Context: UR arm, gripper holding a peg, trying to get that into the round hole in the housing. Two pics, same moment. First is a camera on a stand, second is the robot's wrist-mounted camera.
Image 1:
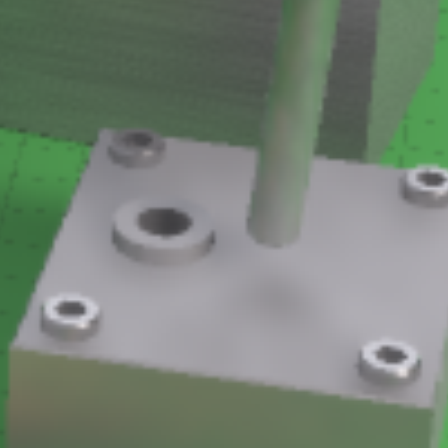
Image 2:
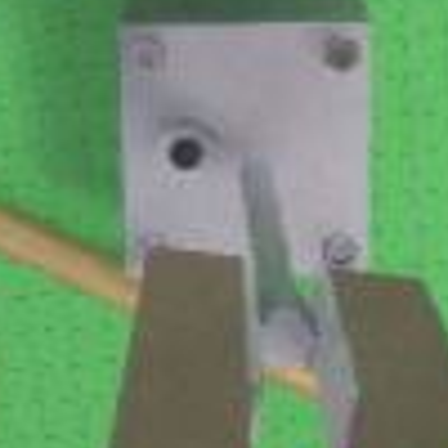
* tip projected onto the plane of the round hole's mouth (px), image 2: (255, 169)
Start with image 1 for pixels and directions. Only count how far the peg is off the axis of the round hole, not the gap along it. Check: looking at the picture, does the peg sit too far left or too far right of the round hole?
Too far right
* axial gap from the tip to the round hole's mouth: 1.9 mm
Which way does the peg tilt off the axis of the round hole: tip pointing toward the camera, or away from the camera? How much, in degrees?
1.5° away
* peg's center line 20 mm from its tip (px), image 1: (297, 83)
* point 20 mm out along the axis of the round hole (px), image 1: (173, 67)
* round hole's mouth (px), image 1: (164, 222)
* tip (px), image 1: (272, 236)
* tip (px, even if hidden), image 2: (255, 174)
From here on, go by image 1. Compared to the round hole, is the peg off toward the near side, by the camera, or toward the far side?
Toward the near side, 4.6 mm.
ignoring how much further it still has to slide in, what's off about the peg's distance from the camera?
it's too close
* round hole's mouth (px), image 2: (185, 154)
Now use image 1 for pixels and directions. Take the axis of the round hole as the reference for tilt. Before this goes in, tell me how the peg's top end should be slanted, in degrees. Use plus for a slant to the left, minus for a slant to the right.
+4.0°
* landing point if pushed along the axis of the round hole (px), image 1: (270, 250)
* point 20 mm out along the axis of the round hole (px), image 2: (179, 208)
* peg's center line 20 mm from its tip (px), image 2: (266, 232)
